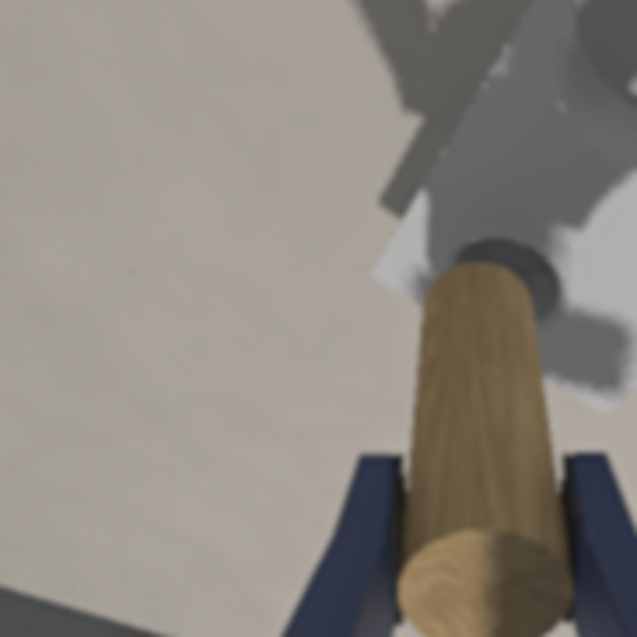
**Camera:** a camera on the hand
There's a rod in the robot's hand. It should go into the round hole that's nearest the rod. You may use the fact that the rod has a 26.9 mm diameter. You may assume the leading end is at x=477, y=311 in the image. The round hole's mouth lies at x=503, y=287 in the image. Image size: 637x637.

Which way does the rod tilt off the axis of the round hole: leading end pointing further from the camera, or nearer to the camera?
Further

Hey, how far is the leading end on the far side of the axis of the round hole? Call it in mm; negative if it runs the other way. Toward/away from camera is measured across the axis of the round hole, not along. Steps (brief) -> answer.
Leading end at x=477, y=311, round hole at x=503, y=287
Gap along the axis ≈ 12.9 mm
Pushed straight in, it lands at x=492, y=278
Its miss has a component of 4.6 px nearer to the camera
Scale that way ≈ 2.83 px/mm
Offset = 4.6 / 2.83 = 1.6 mm
Final answer: -1.6

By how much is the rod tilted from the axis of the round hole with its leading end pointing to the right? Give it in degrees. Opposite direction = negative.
-12
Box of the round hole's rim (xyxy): [450, 243, 558, 329]
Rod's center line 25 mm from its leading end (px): x=478, y=368
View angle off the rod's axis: 29°
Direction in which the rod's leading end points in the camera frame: [0.01, -0.49, 0.87]
